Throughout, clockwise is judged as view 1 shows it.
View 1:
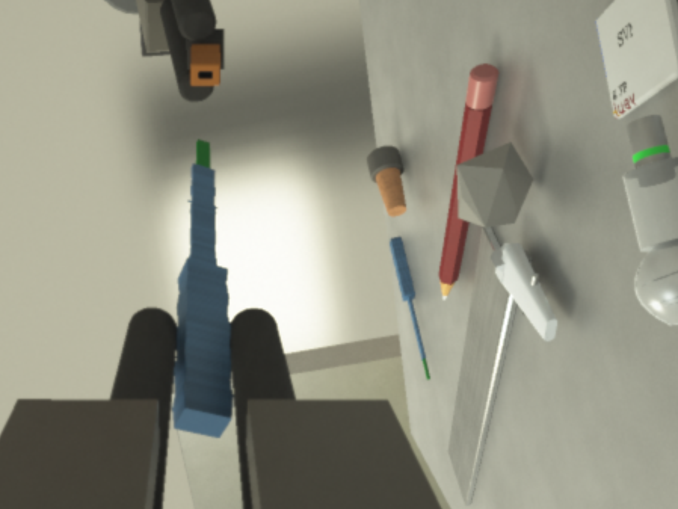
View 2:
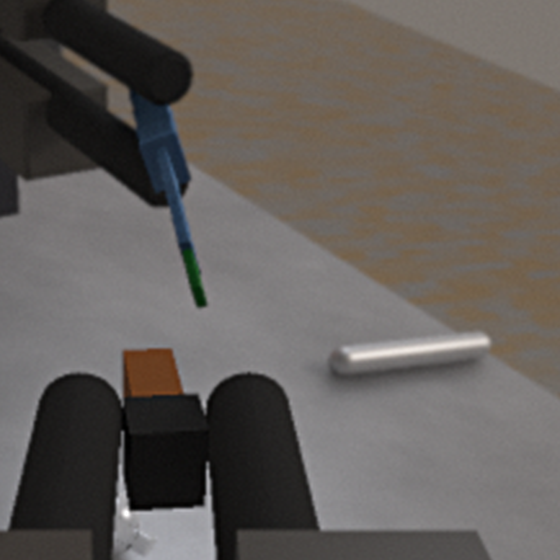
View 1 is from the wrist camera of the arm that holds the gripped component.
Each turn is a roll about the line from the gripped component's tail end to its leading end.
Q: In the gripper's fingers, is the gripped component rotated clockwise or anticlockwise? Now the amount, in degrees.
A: clockwise, 20°
